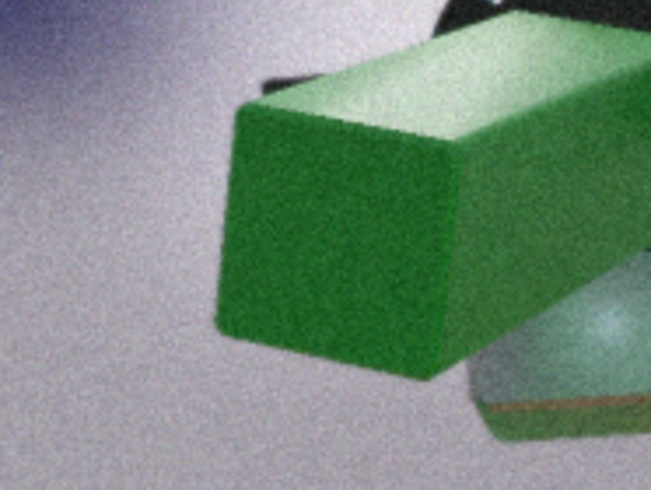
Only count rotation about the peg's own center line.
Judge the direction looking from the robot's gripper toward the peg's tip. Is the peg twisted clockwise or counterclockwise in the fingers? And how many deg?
counterclockwise, 13°
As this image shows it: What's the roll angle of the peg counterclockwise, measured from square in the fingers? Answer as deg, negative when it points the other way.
-13
